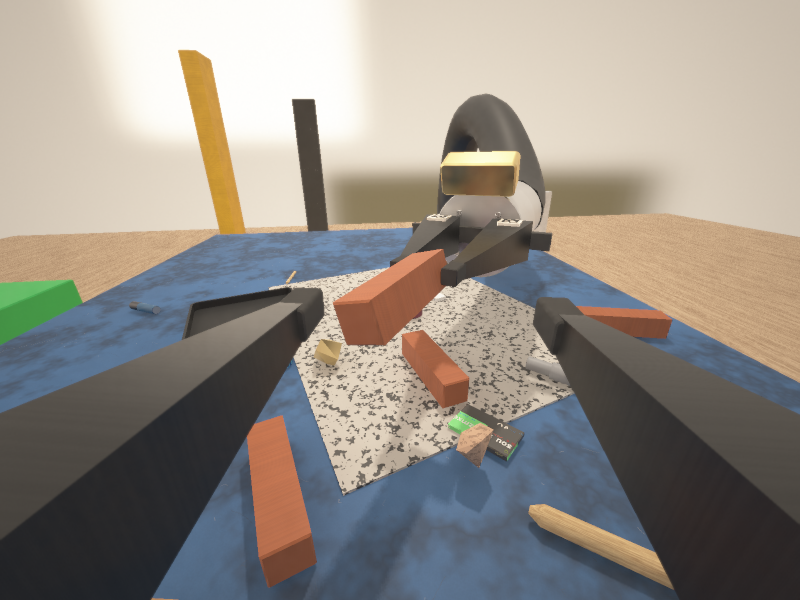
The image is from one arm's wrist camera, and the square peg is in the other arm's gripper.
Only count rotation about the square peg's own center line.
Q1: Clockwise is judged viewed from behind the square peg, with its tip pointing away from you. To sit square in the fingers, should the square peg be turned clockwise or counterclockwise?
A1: Counterclockwise
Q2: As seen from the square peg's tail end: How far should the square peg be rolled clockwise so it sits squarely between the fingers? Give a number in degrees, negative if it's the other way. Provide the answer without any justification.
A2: -15
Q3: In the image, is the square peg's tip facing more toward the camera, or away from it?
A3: Toward
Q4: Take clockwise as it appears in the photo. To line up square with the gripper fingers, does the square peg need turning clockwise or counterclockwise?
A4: Clockwise
